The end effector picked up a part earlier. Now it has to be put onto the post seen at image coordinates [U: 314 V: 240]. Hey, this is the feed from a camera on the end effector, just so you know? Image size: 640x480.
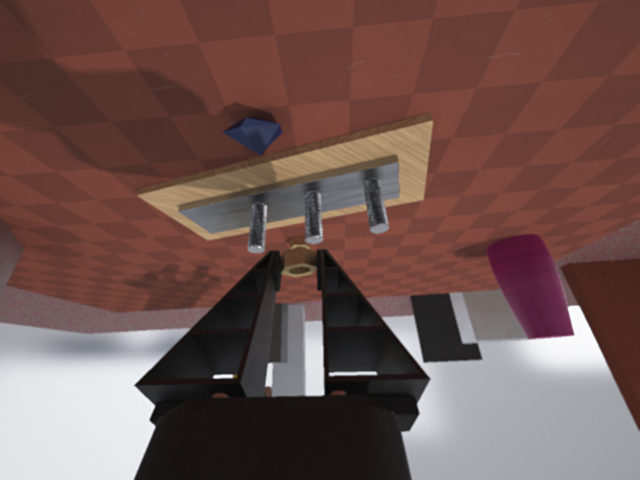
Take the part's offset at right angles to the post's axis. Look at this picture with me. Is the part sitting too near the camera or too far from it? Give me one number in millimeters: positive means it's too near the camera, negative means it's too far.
+11.9 mm
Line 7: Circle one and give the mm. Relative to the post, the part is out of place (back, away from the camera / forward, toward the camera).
Forward, toward the camera, 11.9 mm
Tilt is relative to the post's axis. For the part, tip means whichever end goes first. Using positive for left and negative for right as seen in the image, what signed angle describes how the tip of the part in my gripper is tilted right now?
3.7°
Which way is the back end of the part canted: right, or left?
It's canted right.
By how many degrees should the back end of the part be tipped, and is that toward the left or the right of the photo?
3.7°, toward the left.
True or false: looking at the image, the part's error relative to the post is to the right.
False
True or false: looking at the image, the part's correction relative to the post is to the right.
True
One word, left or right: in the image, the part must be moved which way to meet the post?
right
